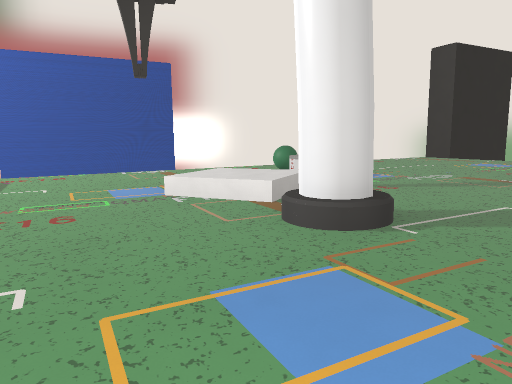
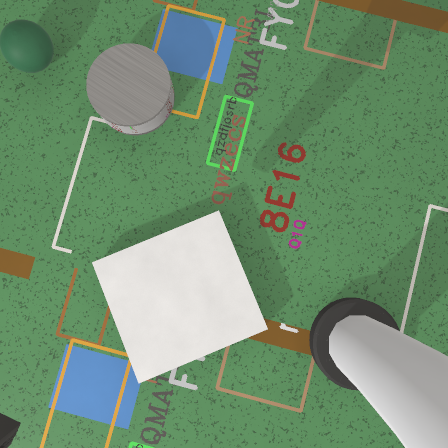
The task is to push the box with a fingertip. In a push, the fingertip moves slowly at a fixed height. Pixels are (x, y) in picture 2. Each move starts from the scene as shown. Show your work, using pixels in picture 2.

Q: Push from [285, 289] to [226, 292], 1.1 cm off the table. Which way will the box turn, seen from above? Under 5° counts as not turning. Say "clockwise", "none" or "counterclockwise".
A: Center of mass: [180, 294]
The line of the push goes through the center of mass.
That leaves almost no lever to turn it.
Answer: none

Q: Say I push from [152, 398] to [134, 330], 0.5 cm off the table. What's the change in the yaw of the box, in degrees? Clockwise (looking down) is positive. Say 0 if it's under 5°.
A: Center of mass: [180, 294]
Looking along the push, its line passes 5.7 cm left of the center of mass.
Pushing on the left turns it clockwise.
Answer: 27
